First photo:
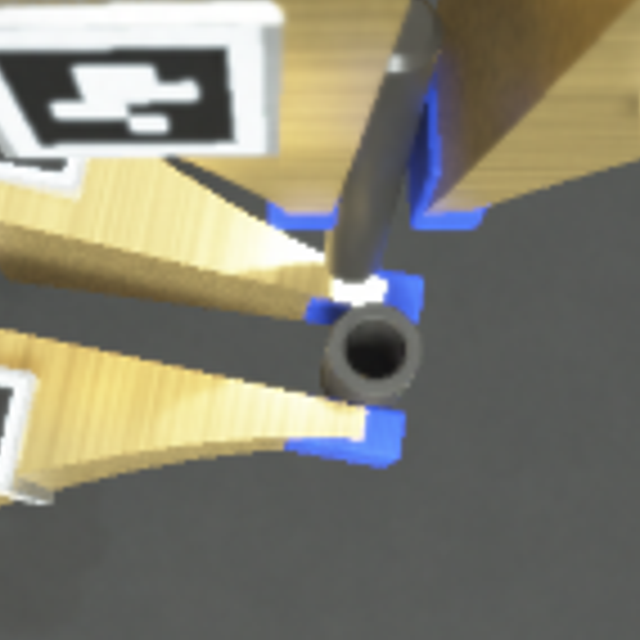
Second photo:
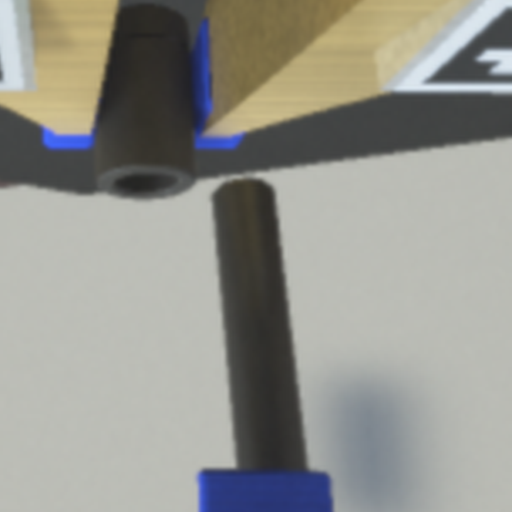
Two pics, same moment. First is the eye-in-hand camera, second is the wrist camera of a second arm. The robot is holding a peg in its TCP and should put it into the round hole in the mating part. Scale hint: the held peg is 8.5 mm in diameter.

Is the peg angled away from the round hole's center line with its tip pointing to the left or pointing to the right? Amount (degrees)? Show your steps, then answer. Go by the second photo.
Tip at (242, 185)
30 mm back along its center line: (266, 414)
If it were straight, that would be at (258, 414)
The difference has a component of 7.9 px to the right
At about 8.37 px/mm, that's 7.9 / 8.37 = 0.9 mm
Its back end leans asin(0.9 / 30) = 2° that way, so its tip points to the left
=> left, 2°
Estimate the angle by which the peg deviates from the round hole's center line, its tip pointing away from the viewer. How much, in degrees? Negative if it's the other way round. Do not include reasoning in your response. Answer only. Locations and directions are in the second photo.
0
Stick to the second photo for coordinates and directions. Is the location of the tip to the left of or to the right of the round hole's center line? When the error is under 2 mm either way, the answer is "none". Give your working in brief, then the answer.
Tip at (242, 185), round hole at (146, 185)
Gap along the axis ≈ 2.0 mm
Pushed straight in, it lands at (241, 172)
Its miss has a component of 95.3 px to the right
Scale that way ≈ 7.23 px/mm
Offset = 95.3 / 7.23 = 13.2 mm
=> right
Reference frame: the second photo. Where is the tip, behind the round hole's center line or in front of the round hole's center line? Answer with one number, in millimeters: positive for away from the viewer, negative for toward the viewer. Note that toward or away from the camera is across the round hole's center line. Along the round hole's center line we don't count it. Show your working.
The second photo: tip at (242, 185), round hole at (146, 185)
The first photo: tip at (351, 260), round hole at (374, 347)
Let g be the gap along the axis, d the offset away from the second photo's camera, and s the offset to the right in the second photo
s ≈ 13.2 mm
In the second photo it looks 0.5 mm out along the axis: 0.94 g + 0.33 d - 0.02 s = 0.5
In the first photo it looks -8.5 mm across the axis (right is positive): 0.91 d - 0.41 s = -8.5
Solving: g = 2.0 mm, d = -3.4 mm
=> -3.4
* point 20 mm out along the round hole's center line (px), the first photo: (388, 316)
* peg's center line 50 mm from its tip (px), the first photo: (381, 108)
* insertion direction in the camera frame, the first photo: [0.05, 0.25, 0.97]
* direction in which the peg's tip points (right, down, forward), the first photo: [0.06, 0.28, 0.96]
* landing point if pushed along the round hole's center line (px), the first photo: (351, 264)
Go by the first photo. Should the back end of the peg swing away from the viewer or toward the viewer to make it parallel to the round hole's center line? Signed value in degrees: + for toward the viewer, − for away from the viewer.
2
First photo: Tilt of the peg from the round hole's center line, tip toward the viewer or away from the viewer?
toward
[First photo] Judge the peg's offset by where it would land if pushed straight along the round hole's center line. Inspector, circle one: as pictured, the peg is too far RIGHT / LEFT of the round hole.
Left
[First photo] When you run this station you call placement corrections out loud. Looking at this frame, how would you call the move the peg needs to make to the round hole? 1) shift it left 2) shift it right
2
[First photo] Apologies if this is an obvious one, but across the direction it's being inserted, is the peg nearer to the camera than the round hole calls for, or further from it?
further
